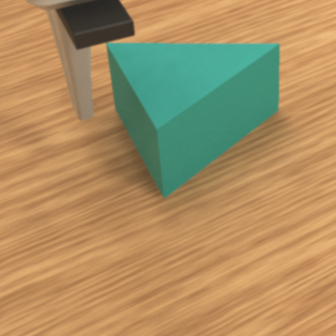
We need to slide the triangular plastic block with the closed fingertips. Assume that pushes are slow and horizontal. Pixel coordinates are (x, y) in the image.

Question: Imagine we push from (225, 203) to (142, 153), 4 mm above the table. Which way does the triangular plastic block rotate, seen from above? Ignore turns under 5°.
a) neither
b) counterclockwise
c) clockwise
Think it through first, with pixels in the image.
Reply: In the image, it goes mostly left.
The center of mass is at (184, 104). Projected to the push's height, it's at (186, 129).
The push's line passes below the center of mass.
Pushing left, below the center of mass, turns it clockwise.
Answer: c
